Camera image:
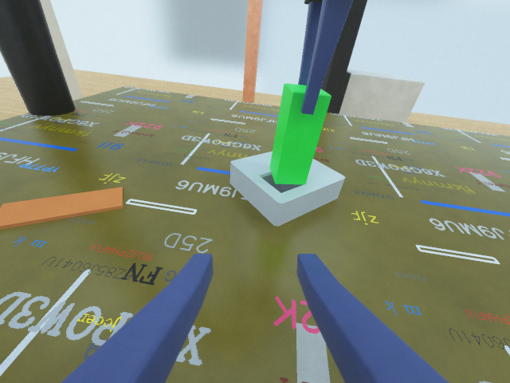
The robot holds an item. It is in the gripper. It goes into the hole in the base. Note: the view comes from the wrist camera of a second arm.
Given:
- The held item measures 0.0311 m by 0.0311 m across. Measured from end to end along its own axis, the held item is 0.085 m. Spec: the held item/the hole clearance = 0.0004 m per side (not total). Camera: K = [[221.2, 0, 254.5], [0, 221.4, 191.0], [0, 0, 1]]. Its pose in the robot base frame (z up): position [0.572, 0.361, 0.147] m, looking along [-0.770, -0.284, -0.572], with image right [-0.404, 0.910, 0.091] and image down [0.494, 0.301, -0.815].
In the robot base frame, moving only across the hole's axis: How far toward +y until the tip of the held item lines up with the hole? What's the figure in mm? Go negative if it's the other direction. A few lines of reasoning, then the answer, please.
Move to the right ≈ -3.3 mm, along [-0.21, 0.98, 0.00]
Move further from the camera ≈ -3.3 mm, along [-0.98, -0.21, 0.00]
y: -3.3 × 0.98 + -3.3 × -0.21 = -2.5 mm
=> -2.5
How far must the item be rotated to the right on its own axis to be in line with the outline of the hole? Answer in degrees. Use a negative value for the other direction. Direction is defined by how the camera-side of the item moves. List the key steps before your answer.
Across its tip, its midline runs from (272, 175) to (299, 176)
Matched to the hole, that would run from (275, 179) to (296, 173)
So it's rolled about 28° to the left
=> 28
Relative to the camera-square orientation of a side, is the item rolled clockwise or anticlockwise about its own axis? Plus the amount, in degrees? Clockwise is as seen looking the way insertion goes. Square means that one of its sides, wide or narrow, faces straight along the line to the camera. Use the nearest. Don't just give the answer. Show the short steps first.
Across its tip, its midline runs from (272, 175) to (299, 176)
Square to the camera, that would run from (272, 173) to (300, 179)
So it's rolled about 20° anticlockwise
=> anticlockwise, 20°
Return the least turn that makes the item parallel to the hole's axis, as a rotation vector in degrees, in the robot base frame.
[2, -1, 0]
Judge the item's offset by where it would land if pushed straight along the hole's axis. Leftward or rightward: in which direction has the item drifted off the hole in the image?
Rightward
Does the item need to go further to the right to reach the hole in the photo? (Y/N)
N
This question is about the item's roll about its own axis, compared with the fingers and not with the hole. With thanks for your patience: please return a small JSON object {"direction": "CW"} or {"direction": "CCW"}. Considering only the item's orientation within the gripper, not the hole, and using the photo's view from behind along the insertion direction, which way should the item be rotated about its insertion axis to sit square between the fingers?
{"direction": "CW"}
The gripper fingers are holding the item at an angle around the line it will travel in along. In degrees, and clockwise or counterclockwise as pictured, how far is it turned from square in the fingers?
9 degrees, counterclockwise
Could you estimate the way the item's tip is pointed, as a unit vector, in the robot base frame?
[-0.01, -0.03, -1.00]
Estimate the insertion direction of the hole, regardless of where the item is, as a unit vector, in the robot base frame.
[0.00, 0.00, -1.00]
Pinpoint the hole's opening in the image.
(282, 179)
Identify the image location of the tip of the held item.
(286, 176)
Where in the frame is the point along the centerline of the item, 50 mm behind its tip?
(297, 130)
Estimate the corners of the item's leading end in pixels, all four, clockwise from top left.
(270, 168), (296, 169), (304, 184), (275, 184)
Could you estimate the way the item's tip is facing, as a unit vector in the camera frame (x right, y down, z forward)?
[-0.11, 0.80, 0.59]
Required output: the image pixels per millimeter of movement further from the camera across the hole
0.5
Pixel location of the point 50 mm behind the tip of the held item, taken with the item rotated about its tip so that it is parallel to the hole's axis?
(295, 129)
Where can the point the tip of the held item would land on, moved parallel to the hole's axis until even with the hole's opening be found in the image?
(286, 178)
